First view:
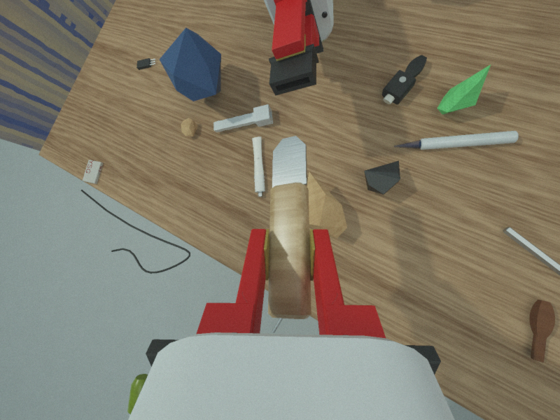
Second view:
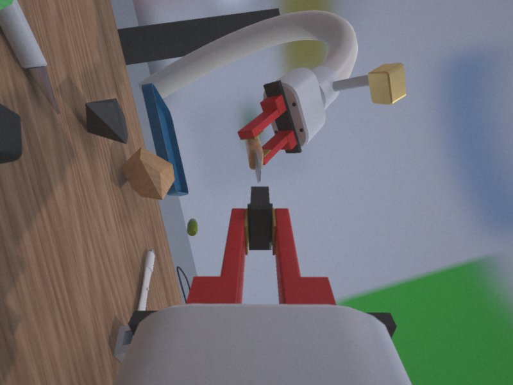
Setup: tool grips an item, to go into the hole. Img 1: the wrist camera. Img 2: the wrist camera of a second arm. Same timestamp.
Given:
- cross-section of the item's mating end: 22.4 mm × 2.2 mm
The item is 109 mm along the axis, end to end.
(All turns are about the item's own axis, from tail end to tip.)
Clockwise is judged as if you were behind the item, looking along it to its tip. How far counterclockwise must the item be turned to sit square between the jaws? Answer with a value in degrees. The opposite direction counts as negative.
-22
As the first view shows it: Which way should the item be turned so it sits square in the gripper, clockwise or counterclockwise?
clockwise
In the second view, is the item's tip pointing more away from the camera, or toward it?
toward
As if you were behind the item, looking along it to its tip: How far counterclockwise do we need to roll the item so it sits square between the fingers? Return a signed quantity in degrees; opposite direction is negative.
-22
